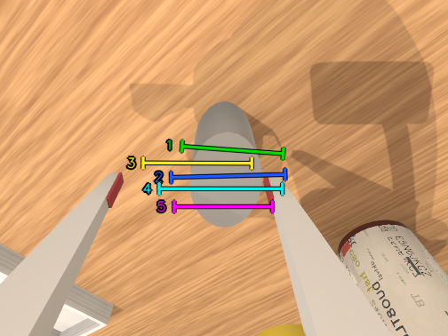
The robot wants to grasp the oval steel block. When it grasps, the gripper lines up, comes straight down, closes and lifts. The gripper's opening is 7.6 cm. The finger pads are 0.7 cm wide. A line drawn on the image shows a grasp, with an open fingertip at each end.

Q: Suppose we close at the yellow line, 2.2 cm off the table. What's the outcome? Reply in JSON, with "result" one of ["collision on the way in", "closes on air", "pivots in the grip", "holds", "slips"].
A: {"result": "collision on the way in"}
